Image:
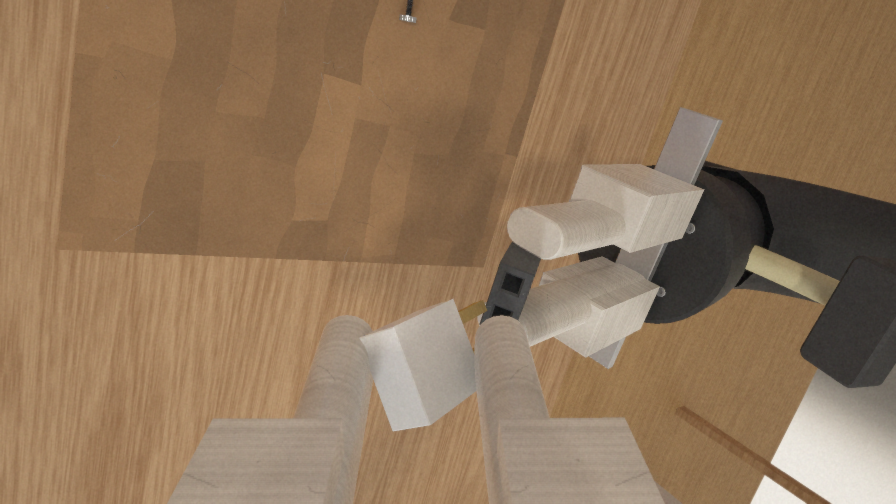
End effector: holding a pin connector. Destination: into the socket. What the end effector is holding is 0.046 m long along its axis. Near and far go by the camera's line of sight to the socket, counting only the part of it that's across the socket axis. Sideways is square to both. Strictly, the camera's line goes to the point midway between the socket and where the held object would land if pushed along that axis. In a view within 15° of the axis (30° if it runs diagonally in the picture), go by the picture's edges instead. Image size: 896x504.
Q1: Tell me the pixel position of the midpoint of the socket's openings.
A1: (505, 300)

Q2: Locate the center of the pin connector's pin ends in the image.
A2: (487, 324)

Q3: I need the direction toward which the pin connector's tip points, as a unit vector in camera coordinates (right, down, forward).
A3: [0.56, -0.19, 0.81]

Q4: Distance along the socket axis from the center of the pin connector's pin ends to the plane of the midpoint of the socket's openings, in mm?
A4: 9.5 mm

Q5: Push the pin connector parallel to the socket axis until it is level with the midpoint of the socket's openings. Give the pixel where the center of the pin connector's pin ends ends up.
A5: (493, 312)

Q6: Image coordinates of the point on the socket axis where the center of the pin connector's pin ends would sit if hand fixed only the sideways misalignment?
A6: (500, 312)

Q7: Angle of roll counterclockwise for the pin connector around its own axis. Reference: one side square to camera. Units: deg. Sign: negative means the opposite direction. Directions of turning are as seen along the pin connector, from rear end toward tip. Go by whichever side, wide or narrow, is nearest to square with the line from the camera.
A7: -12

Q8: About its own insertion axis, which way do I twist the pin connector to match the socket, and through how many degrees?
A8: Clockwise, through 43 degrees.

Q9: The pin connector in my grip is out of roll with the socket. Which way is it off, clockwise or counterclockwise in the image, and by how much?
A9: Counterclockwise, by 43°.

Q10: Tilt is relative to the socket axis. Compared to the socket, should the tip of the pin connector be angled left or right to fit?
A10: Left.

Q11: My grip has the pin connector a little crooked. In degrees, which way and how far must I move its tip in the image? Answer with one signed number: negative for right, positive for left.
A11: 19°

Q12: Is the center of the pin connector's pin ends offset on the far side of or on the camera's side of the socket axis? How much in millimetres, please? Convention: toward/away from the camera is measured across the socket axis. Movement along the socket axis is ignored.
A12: Far side, 5.7 mm

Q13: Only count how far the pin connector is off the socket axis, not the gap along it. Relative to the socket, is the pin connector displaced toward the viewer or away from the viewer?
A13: Away from the viewer

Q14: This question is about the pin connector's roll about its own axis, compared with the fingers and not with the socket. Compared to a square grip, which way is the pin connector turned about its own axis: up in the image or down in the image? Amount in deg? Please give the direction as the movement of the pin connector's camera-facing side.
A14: Up, 26°

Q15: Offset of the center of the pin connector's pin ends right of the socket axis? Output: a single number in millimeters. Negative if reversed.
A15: -1.9

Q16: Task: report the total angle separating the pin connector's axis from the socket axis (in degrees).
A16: 19°
